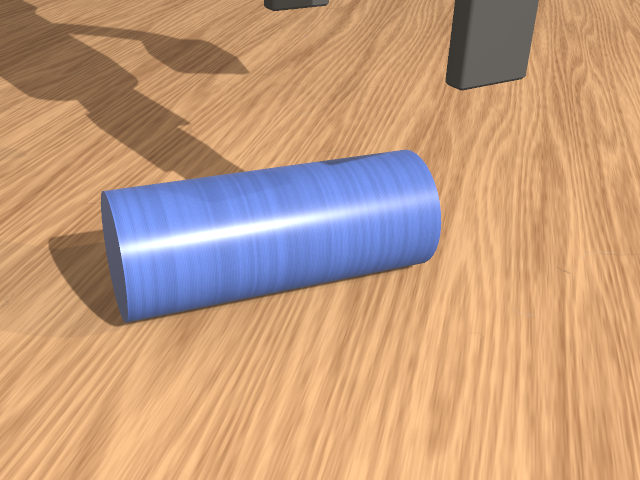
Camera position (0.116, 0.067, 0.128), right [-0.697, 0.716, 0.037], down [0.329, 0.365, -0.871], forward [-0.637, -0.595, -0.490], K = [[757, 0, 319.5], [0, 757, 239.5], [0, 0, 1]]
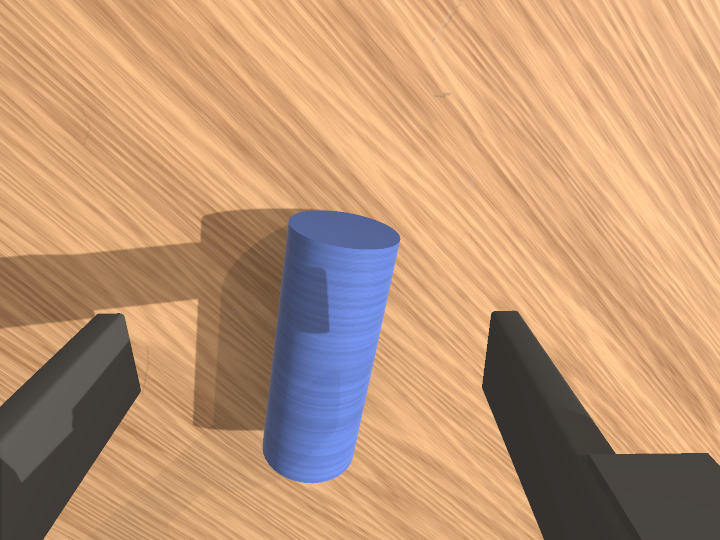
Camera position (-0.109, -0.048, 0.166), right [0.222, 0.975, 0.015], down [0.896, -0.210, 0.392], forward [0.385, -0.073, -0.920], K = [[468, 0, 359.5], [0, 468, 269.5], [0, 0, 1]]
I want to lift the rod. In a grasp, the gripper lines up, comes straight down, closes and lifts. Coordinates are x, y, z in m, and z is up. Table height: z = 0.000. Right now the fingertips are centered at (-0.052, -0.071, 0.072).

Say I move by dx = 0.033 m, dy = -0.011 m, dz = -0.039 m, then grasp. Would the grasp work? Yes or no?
No

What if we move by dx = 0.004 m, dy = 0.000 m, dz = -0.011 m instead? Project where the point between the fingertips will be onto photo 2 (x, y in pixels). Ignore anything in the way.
(318, 340)

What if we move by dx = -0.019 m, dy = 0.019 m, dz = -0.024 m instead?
(368, 227)
